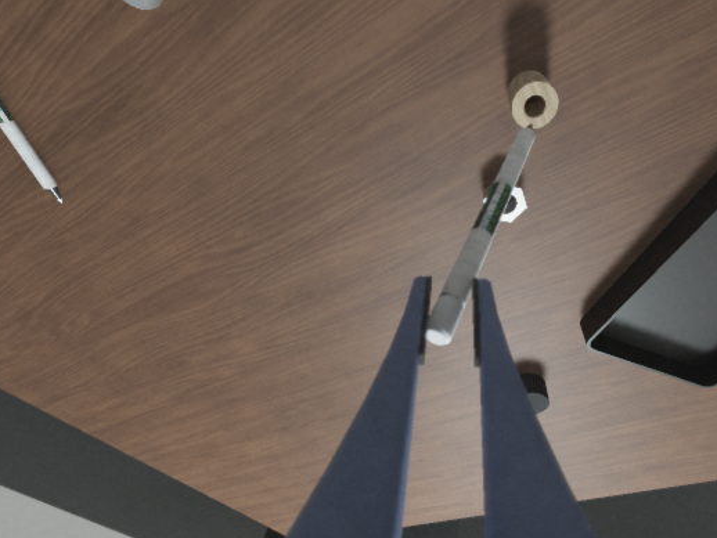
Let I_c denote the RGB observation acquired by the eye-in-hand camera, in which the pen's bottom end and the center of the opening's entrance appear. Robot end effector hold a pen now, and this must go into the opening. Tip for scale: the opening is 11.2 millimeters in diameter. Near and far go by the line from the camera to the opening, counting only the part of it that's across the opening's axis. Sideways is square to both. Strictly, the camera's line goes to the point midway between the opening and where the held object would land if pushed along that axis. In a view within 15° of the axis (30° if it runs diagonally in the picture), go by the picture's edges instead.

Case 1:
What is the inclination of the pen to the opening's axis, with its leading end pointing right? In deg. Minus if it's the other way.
20
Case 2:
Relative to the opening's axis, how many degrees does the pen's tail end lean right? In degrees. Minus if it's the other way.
-20
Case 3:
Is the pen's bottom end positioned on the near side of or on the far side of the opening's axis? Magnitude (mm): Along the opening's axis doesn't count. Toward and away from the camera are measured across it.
0.9 mm to the far side
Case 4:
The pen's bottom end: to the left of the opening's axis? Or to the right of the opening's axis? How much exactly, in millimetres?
5.0 mm left
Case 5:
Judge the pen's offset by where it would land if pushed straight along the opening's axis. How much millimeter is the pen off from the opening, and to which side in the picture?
5.0 mm to the left
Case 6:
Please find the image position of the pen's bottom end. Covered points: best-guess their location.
(531, 123)
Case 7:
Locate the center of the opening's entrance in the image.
(534, 106)
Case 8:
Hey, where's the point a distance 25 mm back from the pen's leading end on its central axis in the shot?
(521, 147)
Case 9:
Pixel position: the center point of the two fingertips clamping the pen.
(452, 282)
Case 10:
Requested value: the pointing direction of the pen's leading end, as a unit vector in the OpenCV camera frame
[0.36, -0.68, 0.64]
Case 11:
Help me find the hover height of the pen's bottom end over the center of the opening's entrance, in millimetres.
18.5
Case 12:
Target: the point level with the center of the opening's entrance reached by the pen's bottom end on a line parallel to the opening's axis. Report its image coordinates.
(526, 112)
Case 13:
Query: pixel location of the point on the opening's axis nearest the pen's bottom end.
(540, 116)
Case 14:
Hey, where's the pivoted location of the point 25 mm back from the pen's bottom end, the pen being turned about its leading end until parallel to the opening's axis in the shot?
(539, 141)
